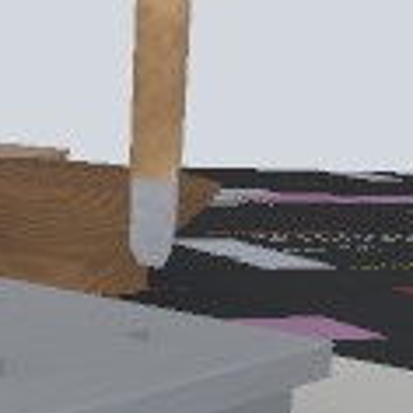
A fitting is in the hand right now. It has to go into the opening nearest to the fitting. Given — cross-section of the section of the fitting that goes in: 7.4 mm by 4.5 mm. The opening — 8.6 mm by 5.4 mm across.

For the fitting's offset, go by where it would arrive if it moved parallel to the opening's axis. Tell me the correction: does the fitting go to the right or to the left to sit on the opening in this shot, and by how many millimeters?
To the right, 1.1 millimeters
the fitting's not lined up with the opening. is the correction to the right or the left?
to the right
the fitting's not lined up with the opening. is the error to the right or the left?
to the left
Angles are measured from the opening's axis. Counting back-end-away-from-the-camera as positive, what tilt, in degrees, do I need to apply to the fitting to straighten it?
21.0 degrees
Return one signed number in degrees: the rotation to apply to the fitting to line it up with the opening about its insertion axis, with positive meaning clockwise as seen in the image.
28.0
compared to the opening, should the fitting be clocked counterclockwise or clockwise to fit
clockwise
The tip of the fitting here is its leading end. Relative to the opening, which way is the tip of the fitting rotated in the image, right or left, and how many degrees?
Right, 1.8 degrees
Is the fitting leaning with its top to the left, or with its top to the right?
Top to the left
